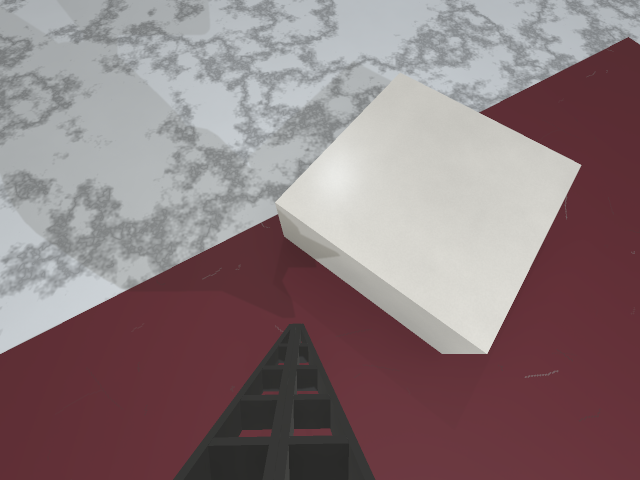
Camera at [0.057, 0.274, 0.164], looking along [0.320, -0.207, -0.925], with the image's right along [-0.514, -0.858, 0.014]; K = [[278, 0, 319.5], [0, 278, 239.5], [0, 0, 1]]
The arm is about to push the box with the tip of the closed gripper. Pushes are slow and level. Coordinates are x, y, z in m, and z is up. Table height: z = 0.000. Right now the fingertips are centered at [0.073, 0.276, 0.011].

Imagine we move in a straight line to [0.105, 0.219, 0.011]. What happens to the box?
It slides, and turns clockwise by about 10° (seen from above).

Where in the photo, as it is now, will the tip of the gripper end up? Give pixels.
[353, 230]

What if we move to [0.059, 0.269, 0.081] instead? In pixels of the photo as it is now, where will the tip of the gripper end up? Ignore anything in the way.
[328, 338]

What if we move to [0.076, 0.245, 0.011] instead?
[343, 294]

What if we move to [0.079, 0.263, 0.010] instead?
[313, 305]

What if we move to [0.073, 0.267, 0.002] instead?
[312, 321]
